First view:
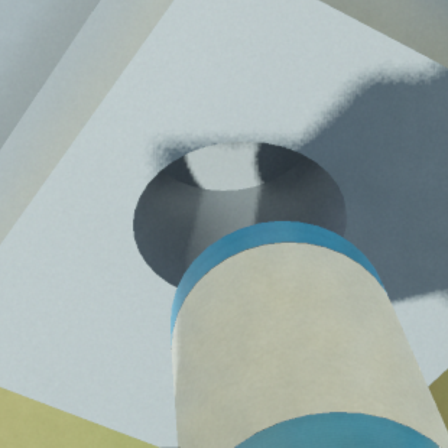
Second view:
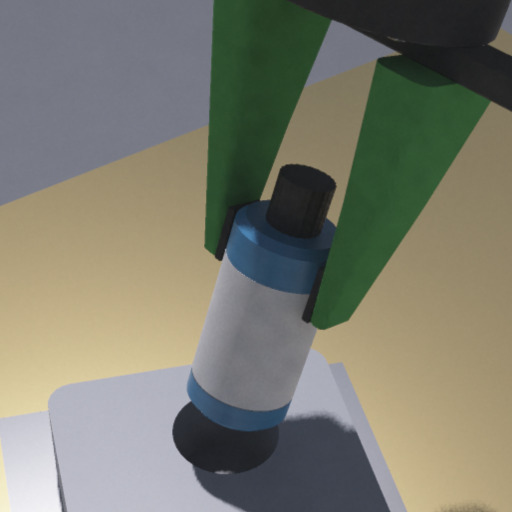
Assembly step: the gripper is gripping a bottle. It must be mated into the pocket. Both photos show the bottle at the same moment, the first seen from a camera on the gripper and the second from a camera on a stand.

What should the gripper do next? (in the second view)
Swing the bottle's rear end 12° left and 13° towards the camera, pivoting on its leading end. Move the bottle 2.1 mm left and 3.0 mm away from the camera. Then push it straight in.
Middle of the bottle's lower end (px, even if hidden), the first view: [277, 313]
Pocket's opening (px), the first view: [239, 225]
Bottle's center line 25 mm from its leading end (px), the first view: [305, 430]
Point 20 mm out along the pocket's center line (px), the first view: [251, 338]
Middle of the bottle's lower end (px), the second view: [235, 402]
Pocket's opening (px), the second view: [225, 431]
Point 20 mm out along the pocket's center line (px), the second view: [228, 381]
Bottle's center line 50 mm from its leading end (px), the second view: [289, 234]
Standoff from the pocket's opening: 15.3 mm
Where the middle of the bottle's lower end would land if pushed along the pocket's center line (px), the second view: [233, 440]
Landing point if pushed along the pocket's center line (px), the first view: [265, 229]
